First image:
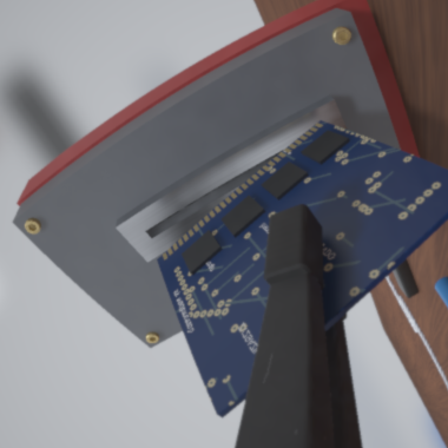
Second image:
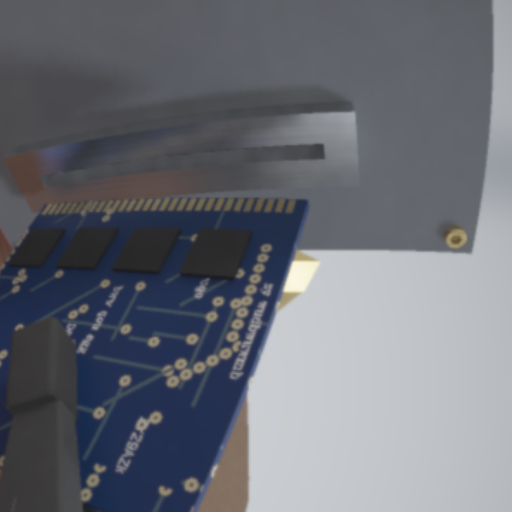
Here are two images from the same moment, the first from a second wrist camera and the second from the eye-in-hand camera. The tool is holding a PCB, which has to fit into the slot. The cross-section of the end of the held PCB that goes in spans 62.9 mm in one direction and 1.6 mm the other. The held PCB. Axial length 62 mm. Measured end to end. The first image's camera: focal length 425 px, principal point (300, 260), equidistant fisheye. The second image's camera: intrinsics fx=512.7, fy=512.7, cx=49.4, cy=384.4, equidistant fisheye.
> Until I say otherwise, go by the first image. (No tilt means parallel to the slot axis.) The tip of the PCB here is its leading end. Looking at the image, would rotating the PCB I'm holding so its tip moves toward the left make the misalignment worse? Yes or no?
Yes

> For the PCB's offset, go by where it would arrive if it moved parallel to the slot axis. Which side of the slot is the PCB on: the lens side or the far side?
the lens side

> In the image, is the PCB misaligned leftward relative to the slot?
No

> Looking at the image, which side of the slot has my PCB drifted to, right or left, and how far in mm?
Right, 1.3 mm

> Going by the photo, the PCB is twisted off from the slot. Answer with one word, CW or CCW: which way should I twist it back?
CW

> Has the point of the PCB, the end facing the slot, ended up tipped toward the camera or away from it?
Away from it

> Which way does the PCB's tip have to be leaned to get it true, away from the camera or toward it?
Toward
